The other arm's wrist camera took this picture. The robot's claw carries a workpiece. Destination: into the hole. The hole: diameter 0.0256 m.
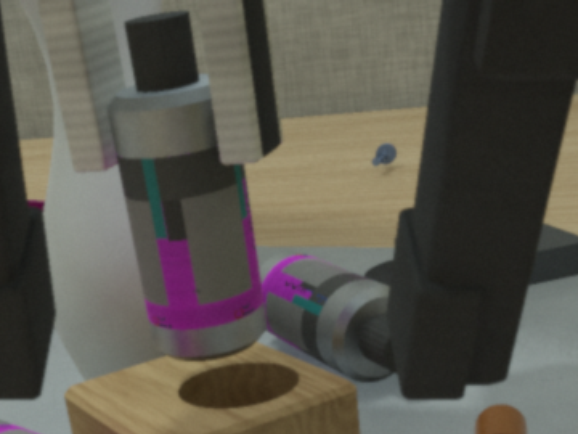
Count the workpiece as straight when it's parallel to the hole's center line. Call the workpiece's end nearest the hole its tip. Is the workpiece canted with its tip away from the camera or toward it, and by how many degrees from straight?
Tip away from the camera, 3°

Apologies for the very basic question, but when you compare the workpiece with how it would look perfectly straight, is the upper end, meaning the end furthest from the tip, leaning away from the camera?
No

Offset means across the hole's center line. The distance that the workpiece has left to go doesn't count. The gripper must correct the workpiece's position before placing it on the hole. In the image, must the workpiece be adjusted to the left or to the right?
To the right

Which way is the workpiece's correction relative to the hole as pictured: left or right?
Right

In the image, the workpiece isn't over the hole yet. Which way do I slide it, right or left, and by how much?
Right, 4.4 mm

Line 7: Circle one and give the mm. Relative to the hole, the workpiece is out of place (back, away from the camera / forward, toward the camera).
Back, away from the camera, 5.2 mm
